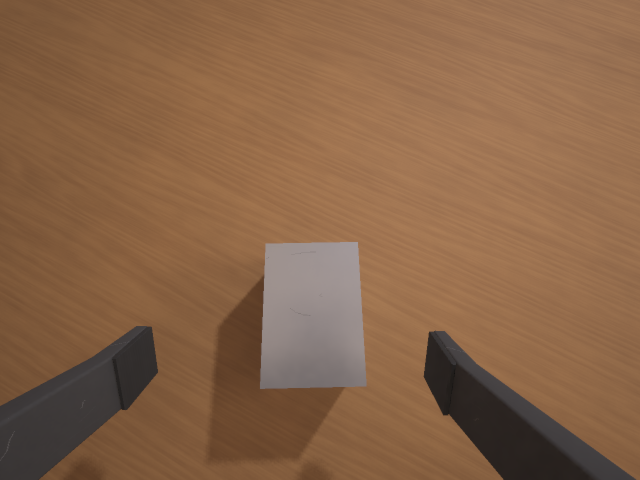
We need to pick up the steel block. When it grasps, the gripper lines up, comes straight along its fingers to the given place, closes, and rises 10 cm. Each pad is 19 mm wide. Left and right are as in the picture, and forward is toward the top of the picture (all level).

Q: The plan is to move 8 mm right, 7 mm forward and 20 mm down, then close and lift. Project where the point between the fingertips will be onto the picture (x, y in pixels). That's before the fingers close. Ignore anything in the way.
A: [313, 330]

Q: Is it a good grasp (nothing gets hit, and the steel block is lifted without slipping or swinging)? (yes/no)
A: yes
